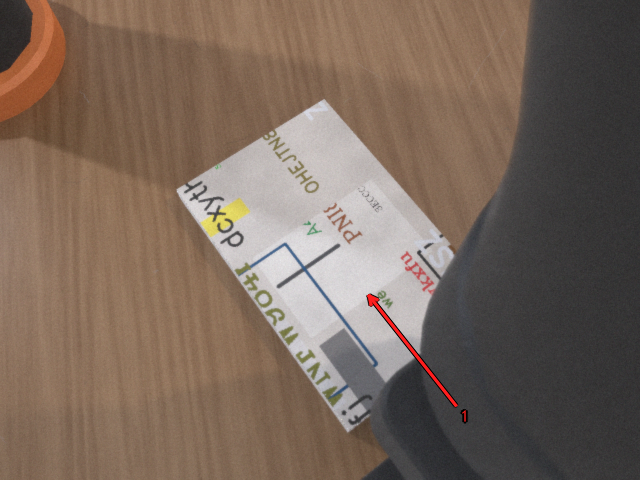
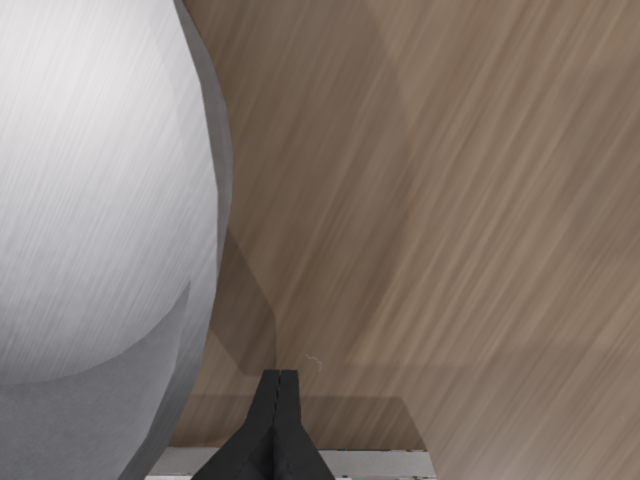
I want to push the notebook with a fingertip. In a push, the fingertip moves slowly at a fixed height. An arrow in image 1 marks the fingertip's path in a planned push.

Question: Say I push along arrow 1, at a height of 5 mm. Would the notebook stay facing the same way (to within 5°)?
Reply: Yes

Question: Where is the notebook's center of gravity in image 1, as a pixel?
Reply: [335, 251]
